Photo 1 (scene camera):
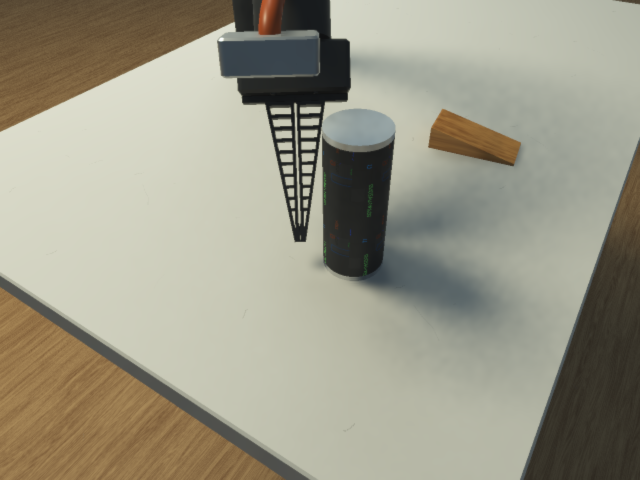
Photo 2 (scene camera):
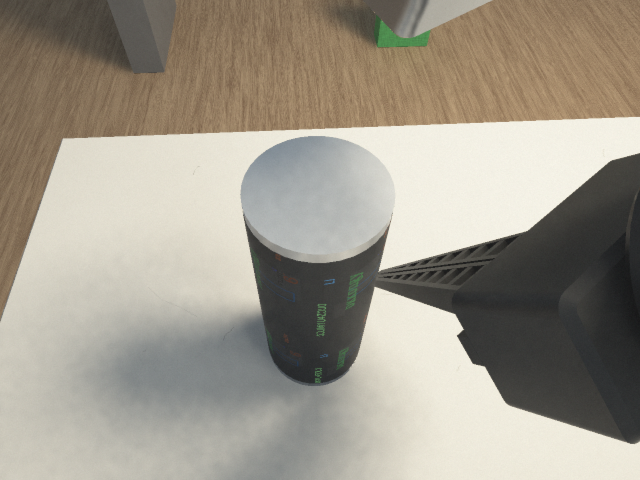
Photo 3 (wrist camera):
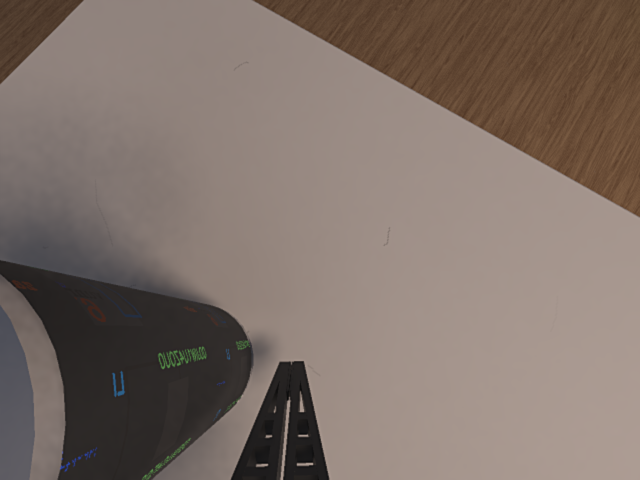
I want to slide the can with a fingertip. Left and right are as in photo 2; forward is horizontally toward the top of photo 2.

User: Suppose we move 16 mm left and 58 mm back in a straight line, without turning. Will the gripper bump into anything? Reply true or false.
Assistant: true
